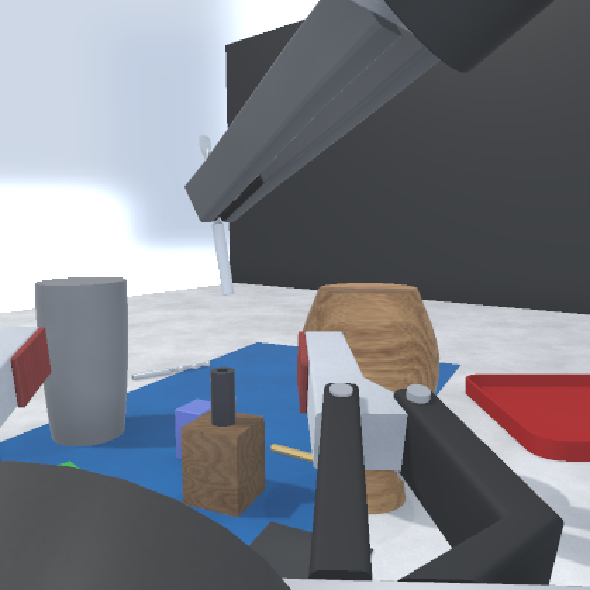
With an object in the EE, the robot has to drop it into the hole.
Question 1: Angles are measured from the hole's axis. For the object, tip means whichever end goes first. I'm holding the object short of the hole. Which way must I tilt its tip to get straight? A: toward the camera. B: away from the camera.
B
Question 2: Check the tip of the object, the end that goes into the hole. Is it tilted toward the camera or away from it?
Toward the camera
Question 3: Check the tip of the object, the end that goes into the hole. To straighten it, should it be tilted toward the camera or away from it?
Away from it
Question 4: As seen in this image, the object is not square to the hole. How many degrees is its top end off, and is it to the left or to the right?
8 degrees, to the left
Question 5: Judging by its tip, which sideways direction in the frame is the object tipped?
Right
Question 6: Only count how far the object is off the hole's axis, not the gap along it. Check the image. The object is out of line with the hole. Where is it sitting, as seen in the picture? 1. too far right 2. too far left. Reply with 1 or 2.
1
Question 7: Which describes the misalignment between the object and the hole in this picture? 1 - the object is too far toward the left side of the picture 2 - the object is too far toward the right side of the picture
2
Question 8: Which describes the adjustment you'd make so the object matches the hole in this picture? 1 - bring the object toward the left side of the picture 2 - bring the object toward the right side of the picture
1
